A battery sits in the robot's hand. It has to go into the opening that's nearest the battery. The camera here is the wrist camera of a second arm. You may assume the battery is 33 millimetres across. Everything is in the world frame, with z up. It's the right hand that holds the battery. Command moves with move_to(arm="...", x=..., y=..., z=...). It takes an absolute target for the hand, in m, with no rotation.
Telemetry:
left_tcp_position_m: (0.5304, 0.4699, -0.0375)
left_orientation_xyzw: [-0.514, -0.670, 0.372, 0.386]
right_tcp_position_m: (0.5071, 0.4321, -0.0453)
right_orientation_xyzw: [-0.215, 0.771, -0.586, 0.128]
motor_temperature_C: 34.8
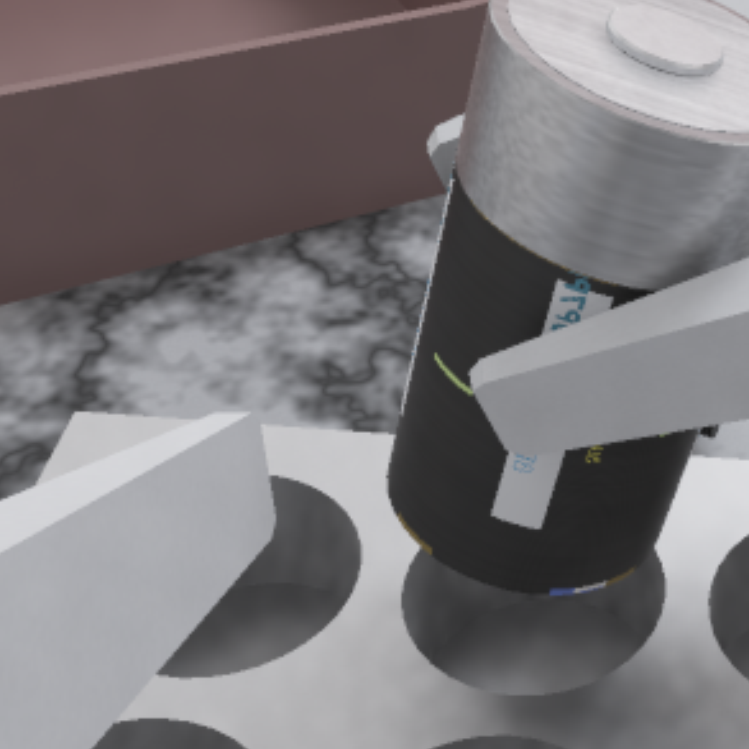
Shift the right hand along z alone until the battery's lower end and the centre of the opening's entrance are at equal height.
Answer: move_to(arm="right", x=0.5071, y=0.4321, z=-0.0633)
